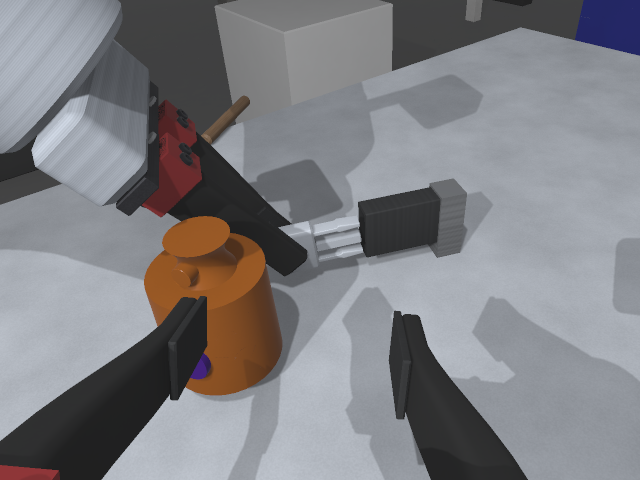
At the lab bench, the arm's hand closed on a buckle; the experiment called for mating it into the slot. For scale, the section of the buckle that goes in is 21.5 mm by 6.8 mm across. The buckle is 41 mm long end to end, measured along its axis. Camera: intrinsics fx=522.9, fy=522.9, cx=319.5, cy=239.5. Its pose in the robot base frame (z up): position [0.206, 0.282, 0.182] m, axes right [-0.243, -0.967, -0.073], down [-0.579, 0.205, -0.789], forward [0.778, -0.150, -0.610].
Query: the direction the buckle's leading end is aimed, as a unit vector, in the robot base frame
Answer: [-0.10, -0.99, 0.08]

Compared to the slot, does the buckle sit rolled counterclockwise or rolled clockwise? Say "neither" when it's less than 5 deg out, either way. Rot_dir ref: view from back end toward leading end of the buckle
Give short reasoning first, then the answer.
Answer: Across its leading end, its midline runs from (358, 219) to (361, 248)
Matched to the slot, that would run from (357, 218) to (362, 249)
So it's rolled about 1° clockwise
Final answer: neither

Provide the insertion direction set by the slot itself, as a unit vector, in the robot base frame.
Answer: [0.00, -1.00, 0.00]

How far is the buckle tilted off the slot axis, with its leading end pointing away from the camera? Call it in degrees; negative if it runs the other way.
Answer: -7

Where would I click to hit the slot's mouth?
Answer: (362, 230)

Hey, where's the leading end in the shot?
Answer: (360, 234)

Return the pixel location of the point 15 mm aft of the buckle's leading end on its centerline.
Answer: (330, 240)

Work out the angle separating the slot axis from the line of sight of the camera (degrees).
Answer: 77

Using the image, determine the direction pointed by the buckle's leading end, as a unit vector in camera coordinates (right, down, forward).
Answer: [0.98, -0.21, 0.02]

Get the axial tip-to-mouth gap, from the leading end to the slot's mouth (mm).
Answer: 2.2

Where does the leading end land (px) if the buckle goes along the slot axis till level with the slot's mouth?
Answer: (364, 233)

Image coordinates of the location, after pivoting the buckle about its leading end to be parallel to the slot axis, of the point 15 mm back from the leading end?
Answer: (331, 240)
